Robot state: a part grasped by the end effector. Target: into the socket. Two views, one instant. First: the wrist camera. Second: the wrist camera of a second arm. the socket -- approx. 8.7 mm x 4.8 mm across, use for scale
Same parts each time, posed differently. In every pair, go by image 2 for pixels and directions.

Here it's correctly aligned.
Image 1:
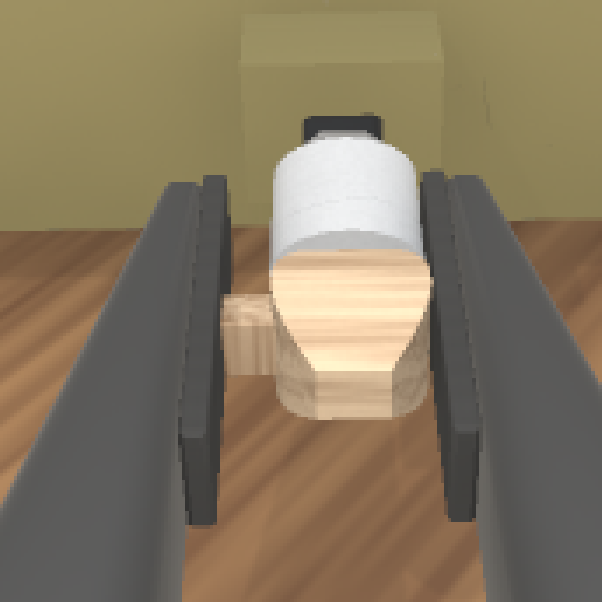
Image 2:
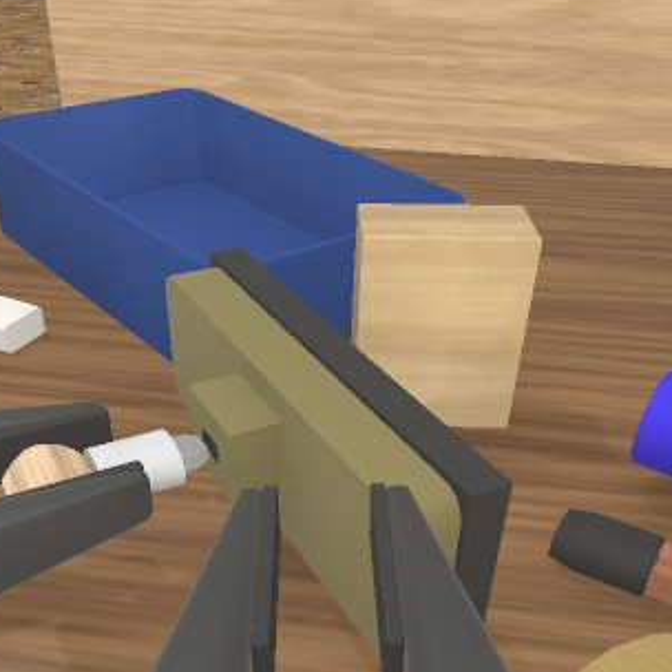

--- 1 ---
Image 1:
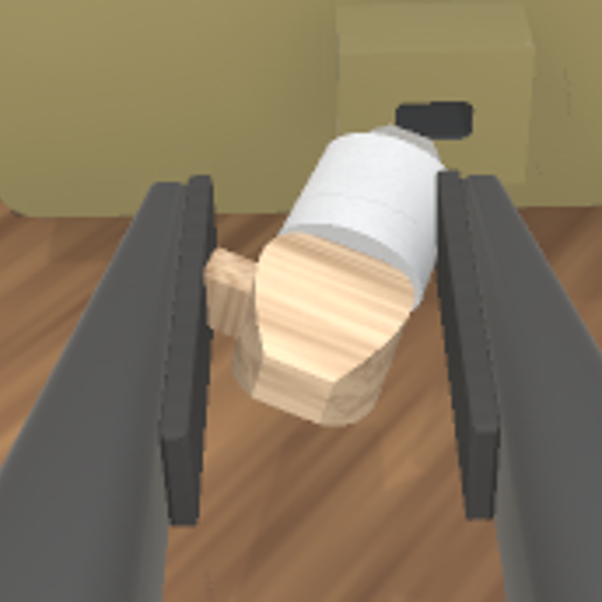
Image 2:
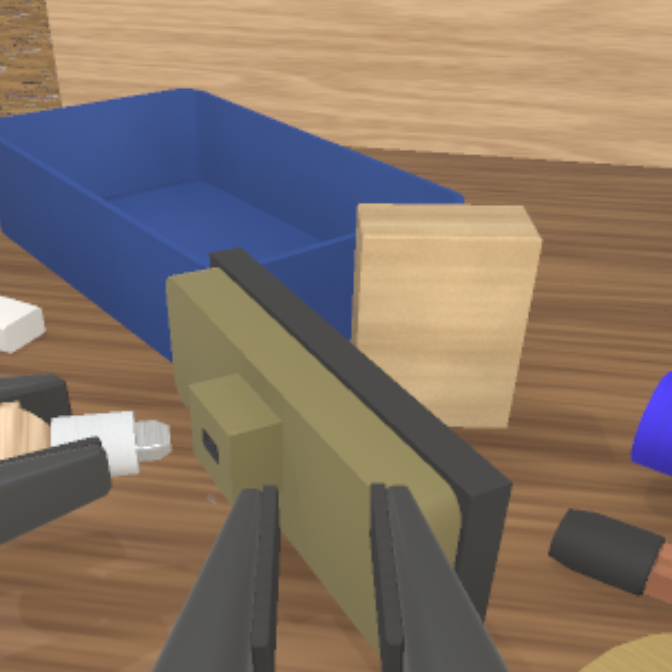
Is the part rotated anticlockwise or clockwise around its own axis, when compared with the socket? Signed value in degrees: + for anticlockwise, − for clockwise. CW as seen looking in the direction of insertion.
-14.9

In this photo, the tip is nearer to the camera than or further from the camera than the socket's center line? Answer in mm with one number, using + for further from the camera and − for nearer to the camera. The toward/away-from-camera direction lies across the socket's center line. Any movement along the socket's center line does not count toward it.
+2

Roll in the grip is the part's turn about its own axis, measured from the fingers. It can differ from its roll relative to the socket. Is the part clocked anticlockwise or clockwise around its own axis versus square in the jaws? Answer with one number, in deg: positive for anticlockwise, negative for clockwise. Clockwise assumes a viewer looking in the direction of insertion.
-14.7

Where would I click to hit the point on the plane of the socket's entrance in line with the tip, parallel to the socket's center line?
[203, 429]

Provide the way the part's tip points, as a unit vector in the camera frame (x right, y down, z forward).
[0.98, -0.11, 0.15]

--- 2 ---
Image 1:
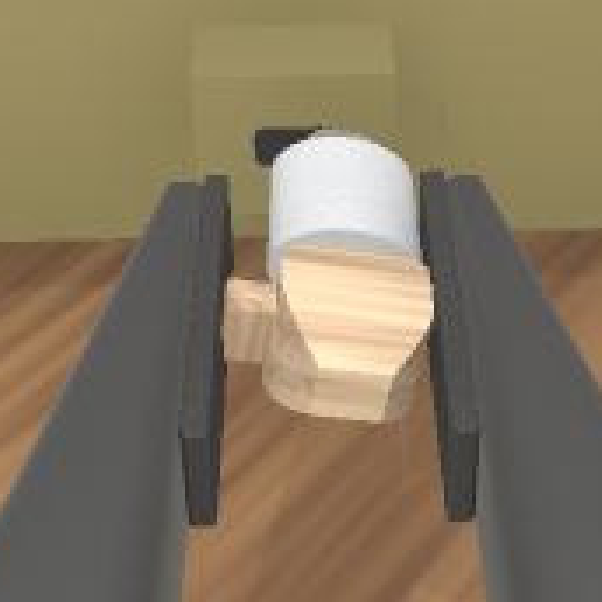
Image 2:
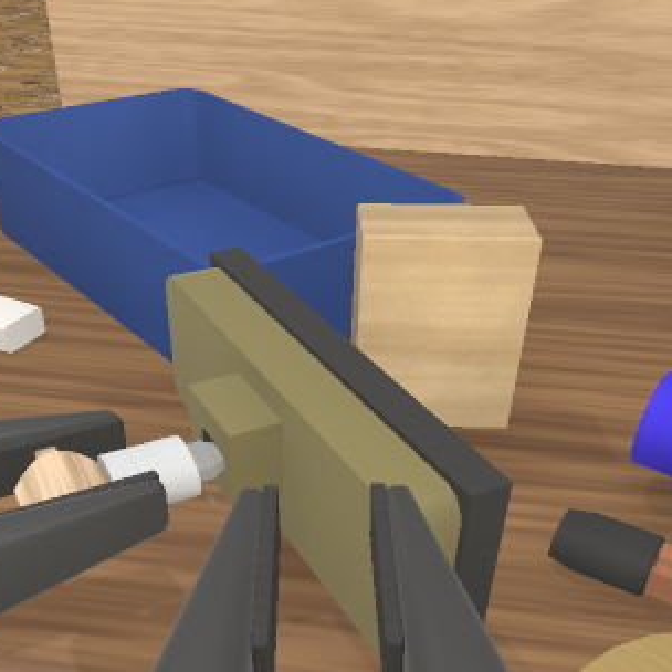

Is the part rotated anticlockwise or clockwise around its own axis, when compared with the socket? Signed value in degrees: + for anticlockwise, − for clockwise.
-10.5

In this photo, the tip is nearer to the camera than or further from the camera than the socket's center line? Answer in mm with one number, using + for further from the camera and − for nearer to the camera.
-4

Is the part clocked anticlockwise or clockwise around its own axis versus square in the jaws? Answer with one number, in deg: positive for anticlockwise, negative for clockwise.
-10.5

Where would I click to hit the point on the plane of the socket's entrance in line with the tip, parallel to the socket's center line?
[219, 455]

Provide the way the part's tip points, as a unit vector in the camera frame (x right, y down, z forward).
[0.88, -0.29, 0.38]

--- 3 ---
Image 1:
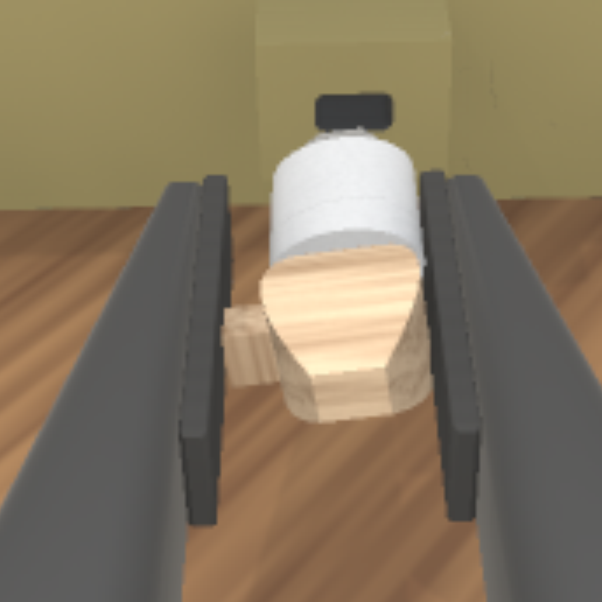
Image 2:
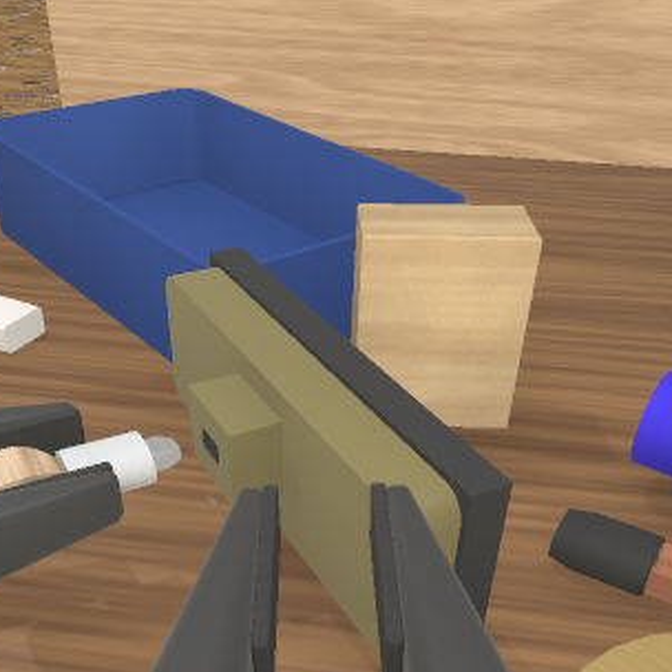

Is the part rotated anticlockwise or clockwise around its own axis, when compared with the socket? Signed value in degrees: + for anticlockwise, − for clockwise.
+7.6

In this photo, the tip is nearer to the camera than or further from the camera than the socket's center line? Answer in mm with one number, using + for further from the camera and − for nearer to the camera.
+1

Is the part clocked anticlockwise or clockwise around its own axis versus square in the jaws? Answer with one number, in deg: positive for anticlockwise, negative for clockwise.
+7.6

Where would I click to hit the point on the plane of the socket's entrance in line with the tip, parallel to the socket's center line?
[207, 439]

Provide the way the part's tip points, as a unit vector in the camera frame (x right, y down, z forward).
[0.88, -0.29, 0.38]

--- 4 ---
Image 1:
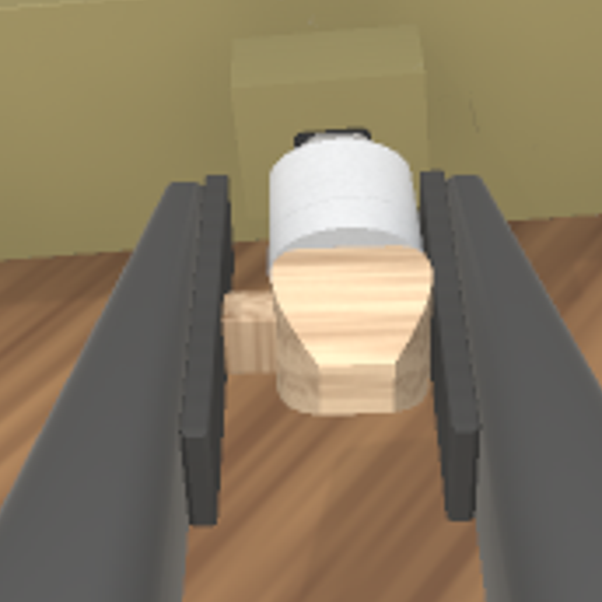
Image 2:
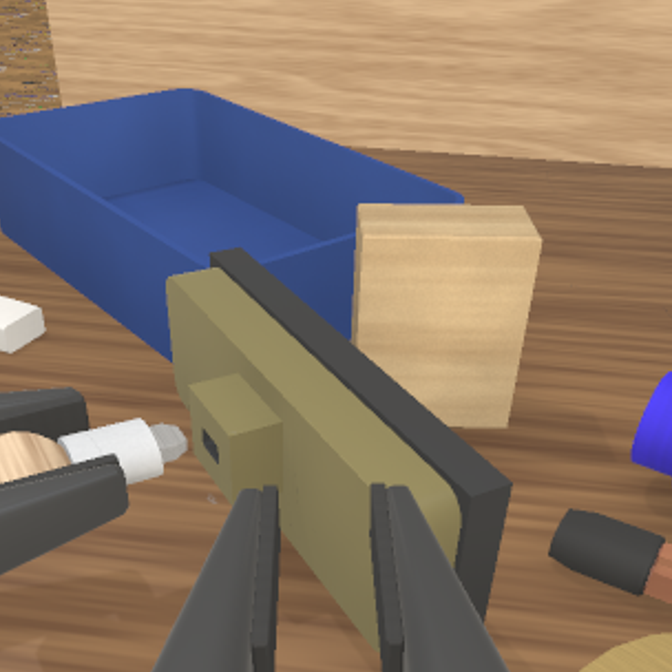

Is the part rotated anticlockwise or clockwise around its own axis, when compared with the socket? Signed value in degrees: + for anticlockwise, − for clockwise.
-3.5

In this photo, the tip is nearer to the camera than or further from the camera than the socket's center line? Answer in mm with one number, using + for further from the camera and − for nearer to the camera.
-3

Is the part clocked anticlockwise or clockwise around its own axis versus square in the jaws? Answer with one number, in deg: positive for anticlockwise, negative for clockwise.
0.0

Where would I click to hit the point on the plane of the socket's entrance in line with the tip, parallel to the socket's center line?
[210, 430]

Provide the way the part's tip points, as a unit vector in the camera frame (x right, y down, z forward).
[0.87, -0.29, 0.40]

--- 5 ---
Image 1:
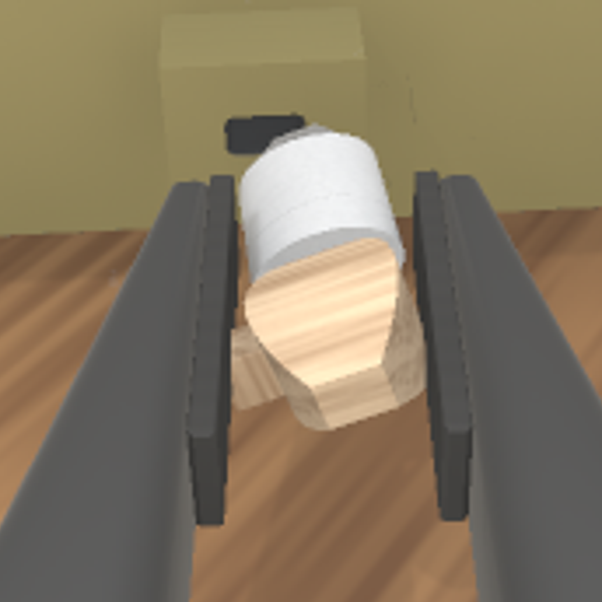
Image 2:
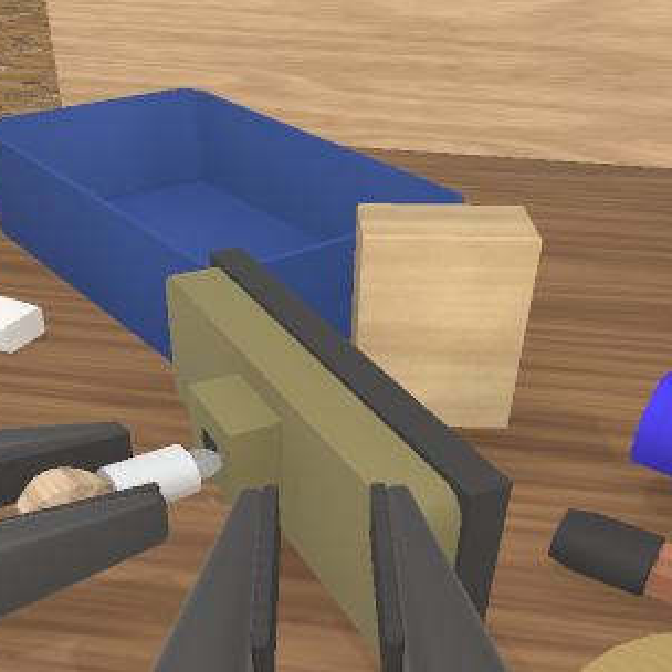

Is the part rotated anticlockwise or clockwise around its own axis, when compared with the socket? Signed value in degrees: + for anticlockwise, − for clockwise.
+17.4

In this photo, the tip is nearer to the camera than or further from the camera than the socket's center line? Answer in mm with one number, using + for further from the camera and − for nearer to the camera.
-3

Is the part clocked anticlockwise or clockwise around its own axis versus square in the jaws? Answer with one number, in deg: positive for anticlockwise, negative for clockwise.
+17.4

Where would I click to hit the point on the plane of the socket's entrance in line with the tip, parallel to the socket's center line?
[217, 457]

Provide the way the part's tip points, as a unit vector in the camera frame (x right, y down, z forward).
[0.84, -0.34, 0.43]
